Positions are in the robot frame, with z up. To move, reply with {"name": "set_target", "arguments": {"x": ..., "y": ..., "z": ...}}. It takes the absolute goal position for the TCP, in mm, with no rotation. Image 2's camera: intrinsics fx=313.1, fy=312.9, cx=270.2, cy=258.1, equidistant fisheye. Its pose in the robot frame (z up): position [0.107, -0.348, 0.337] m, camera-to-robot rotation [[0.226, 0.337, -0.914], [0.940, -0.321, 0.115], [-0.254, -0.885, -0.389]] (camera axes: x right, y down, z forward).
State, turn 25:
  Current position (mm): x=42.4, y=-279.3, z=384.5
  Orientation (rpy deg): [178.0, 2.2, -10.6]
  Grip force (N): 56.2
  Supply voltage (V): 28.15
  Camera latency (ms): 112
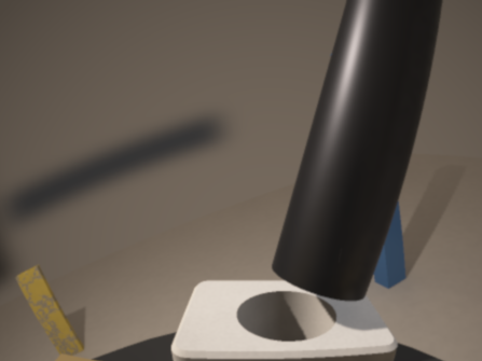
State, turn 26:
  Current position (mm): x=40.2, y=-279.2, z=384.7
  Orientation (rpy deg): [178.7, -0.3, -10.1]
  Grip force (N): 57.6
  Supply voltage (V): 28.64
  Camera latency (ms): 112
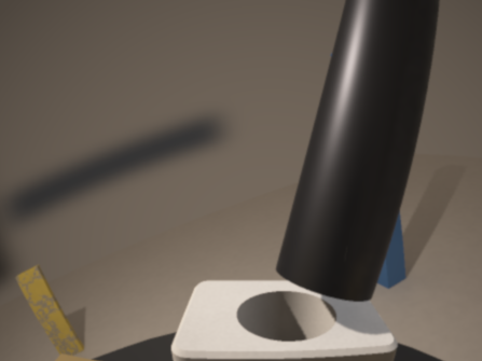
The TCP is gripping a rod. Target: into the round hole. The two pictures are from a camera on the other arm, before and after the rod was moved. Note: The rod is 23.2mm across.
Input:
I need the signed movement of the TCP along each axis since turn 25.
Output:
x=-2.2, y=0.1, z=0.2

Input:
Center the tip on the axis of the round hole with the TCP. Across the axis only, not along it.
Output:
{"name": "set_target", "arguments": {"x": 39.0, "y": -287.3, "z": 387.0}}
